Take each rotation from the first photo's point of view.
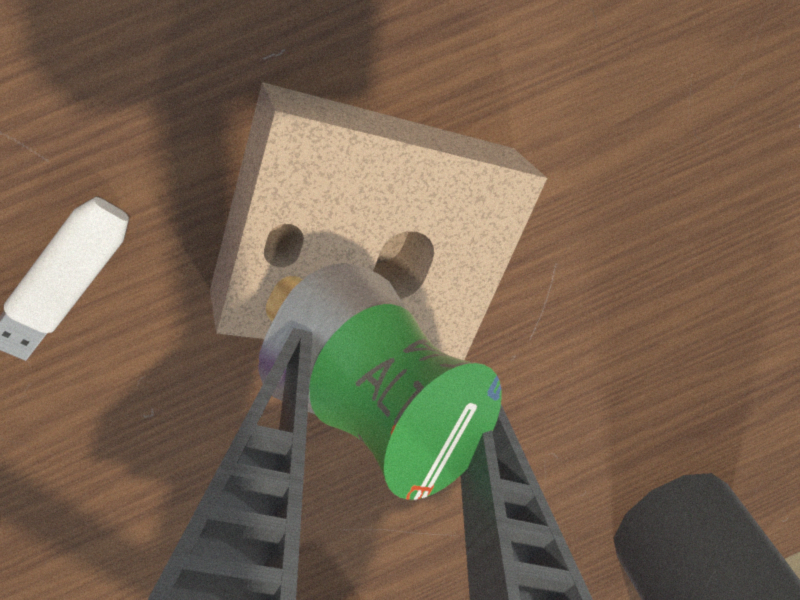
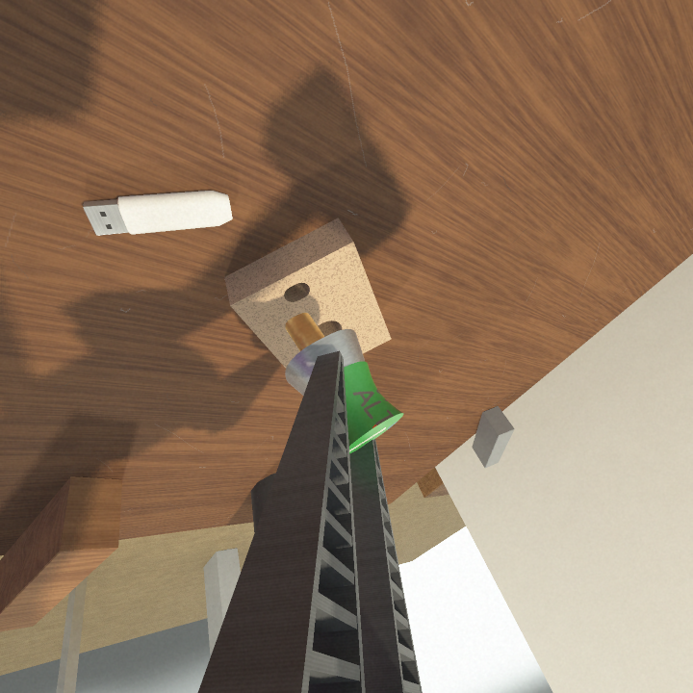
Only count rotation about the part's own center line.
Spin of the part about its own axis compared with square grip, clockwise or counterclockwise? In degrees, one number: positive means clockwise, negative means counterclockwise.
11
